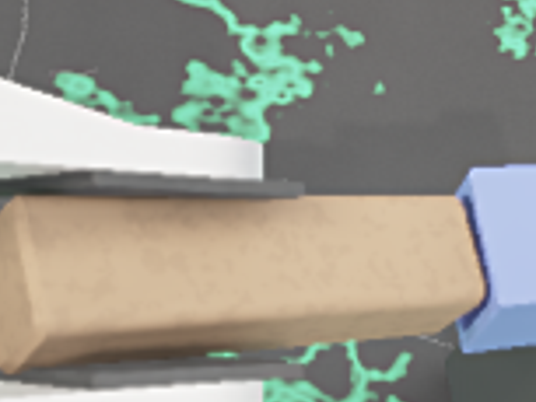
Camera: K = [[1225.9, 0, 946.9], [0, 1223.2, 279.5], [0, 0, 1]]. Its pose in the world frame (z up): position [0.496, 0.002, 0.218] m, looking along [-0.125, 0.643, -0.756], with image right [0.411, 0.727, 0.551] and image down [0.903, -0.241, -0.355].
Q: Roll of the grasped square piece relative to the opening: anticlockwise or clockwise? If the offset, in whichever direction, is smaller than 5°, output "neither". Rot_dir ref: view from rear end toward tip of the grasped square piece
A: neither

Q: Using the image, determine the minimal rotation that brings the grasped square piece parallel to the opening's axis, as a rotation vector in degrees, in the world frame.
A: [15, -2, -4]

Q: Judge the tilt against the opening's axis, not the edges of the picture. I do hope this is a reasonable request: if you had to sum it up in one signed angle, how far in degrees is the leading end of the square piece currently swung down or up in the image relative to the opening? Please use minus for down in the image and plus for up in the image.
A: -1.8°

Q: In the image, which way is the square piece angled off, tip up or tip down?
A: Tip down

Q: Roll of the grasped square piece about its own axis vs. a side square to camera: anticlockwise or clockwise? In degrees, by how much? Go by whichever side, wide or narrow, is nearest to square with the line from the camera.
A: 20.2° anticlockwise

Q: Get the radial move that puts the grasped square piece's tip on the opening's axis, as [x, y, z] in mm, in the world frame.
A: [0.0, 0.0, 0.0]

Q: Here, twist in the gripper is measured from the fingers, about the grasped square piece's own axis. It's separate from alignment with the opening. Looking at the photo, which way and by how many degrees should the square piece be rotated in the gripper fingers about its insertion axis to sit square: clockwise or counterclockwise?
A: clockwise, 21.4°

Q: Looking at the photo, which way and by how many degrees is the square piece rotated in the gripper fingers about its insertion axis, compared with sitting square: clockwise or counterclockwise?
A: counterclockwise, 21.4°

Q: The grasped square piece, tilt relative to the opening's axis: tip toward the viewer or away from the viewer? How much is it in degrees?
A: 15.3° away

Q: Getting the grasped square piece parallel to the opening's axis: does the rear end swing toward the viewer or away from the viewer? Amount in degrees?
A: 15.3° away

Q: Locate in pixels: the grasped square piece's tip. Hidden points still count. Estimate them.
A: x=448, y=264

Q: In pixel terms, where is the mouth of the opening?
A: x=465, y=263

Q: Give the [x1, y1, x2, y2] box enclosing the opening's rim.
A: [440, 186, 493, 336]

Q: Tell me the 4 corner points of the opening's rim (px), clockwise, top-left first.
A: x=468, y=186, x=493, y=297, x=462, y=336, x=440, y=232

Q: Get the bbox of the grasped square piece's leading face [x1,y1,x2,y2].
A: [411, 198, 488, 329]

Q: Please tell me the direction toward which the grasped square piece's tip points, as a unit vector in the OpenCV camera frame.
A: [0.59, -0.06, 0.80]

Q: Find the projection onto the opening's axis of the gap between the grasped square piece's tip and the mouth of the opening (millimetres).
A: 2

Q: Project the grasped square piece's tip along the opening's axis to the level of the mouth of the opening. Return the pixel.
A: x=465, y=263
